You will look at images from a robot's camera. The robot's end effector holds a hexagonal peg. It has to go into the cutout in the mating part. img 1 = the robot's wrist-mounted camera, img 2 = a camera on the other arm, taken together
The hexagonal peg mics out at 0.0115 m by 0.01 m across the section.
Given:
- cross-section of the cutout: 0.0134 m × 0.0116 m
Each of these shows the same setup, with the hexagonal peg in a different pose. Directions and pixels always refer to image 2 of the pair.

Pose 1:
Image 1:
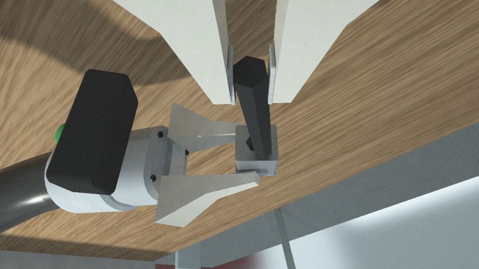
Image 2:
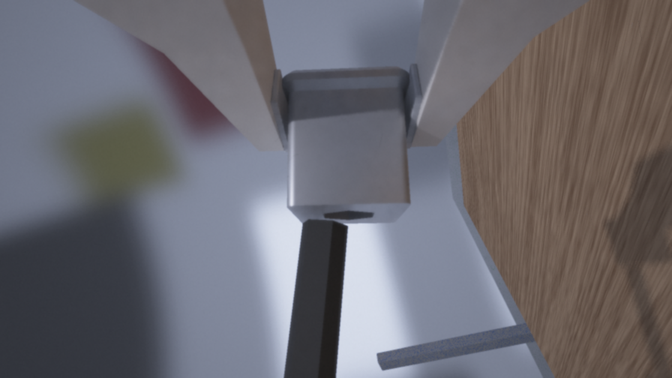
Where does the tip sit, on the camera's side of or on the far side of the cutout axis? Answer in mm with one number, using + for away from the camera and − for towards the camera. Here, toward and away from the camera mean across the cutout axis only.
+4

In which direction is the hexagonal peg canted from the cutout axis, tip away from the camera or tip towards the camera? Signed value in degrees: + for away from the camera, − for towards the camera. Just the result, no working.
+4

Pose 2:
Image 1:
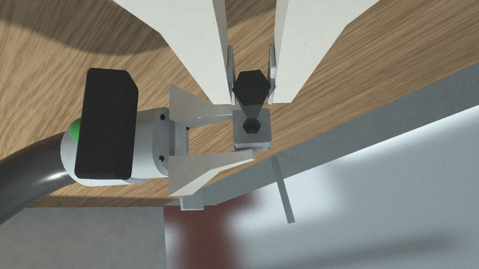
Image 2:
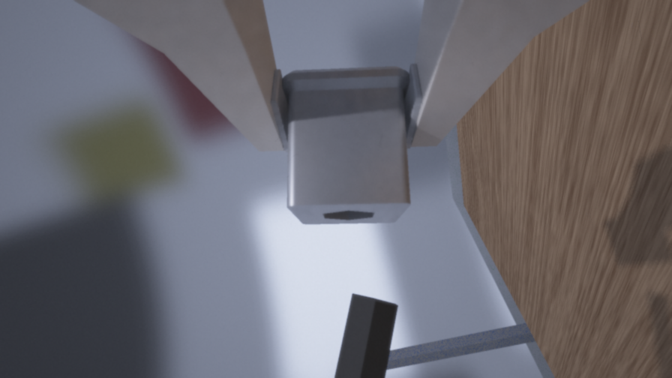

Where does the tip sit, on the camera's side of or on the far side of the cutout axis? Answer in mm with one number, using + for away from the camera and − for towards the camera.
+1

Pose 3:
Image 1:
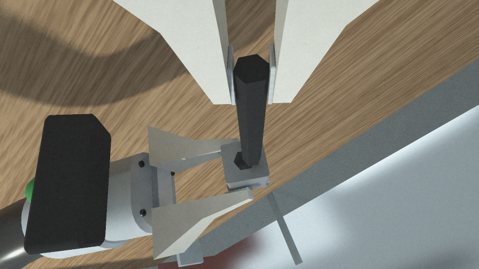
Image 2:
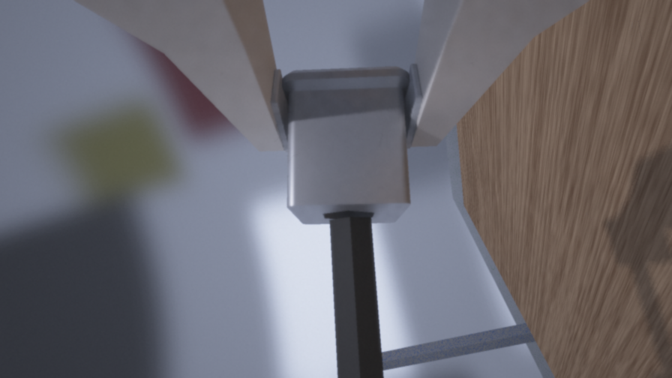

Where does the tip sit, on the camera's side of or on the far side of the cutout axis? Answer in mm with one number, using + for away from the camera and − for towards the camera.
+5

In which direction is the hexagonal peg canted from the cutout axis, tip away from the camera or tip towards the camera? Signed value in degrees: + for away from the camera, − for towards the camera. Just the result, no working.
-1
